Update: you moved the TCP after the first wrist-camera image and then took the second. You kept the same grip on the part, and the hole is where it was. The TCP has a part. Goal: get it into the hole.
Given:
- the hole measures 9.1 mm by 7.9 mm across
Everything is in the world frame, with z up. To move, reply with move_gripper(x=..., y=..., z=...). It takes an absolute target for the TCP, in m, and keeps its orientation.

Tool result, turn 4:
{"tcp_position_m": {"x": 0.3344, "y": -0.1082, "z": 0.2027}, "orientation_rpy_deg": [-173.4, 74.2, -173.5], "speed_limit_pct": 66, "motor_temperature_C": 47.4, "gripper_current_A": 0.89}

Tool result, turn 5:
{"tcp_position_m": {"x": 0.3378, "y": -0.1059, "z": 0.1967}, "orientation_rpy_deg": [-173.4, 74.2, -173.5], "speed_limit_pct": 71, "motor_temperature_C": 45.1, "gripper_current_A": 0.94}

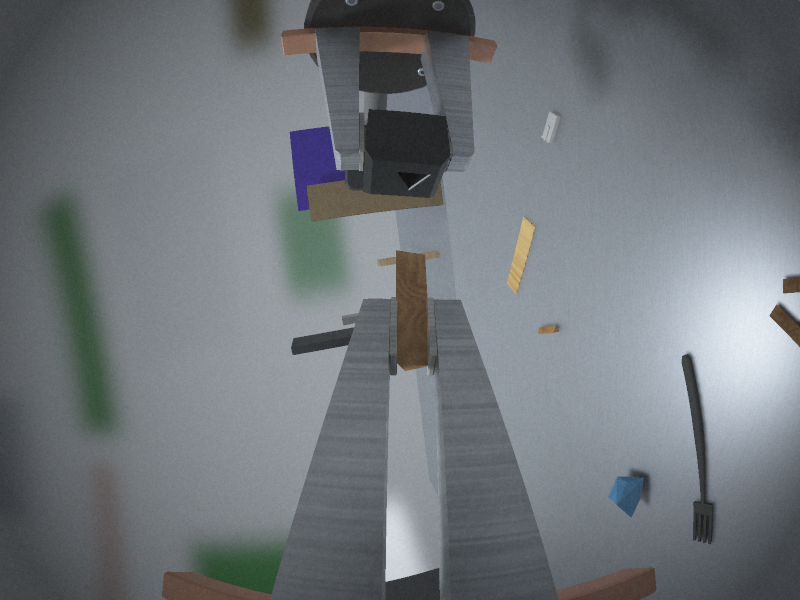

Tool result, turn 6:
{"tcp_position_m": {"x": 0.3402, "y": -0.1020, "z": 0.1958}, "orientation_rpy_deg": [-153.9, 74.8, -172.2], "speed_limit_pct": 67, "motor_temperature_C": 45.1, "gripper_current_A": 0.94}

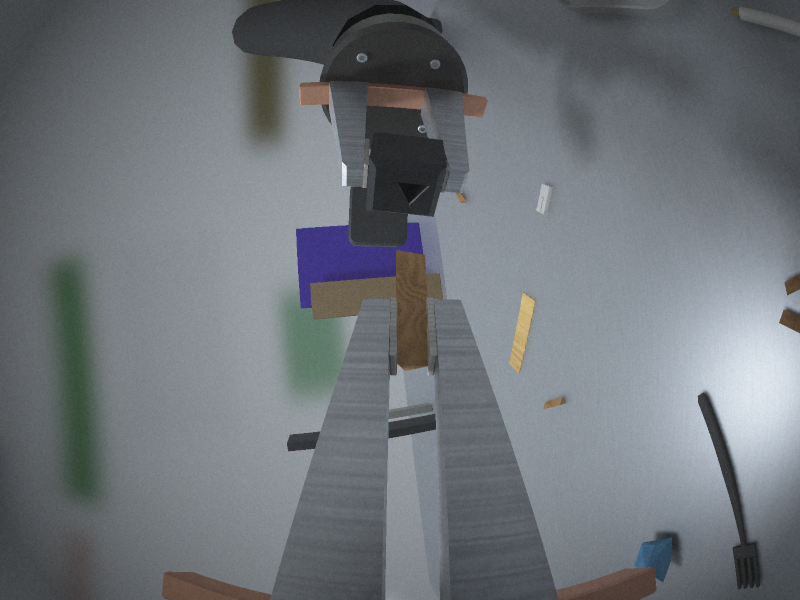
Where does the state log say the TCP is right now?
{"x": 0.3402, "y": -0.1020, "z": 0.1958}
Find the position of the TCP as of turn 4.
{"x": 0.3344, "y": -0.1082, "z": 0.2027}
